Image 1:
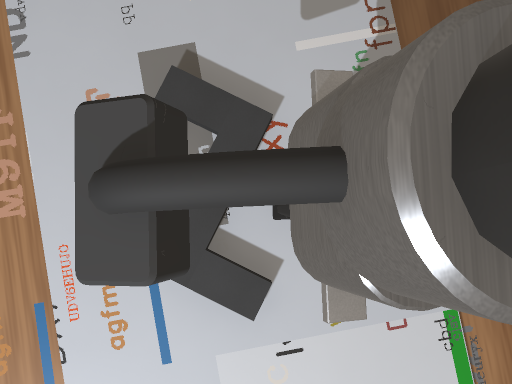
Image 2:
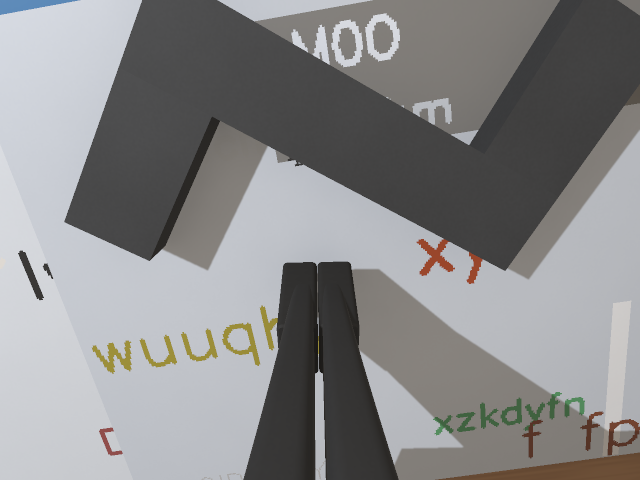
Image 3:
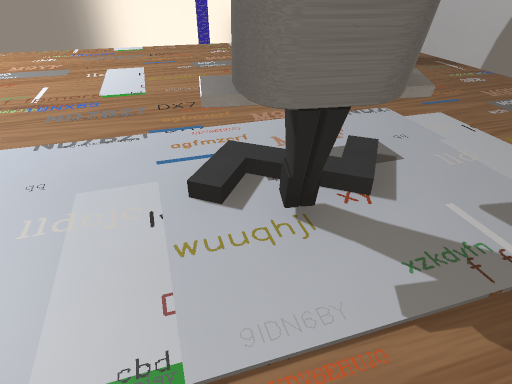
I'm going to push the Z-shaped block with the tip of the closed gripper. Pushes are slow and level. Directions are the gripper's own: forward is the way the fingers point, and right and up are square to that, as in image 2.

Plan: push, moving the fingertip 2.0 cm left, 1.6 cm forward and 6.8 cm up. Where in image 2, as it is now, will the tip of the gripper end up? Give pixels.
(230, 19)

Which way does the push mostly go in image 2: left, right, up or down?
up

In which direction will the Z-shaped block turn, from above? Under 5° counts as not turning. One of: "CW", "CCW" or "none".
CW

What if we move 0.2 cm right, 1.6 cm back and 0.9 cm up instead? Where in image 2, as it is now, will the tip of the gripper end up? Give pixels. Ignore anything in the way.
(324, 295)

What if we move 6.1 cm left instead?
(109, 288)

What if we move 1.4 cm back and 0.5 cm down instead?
(318, 333)

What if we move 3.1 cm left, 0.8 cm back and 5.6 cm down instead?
(231, 426)
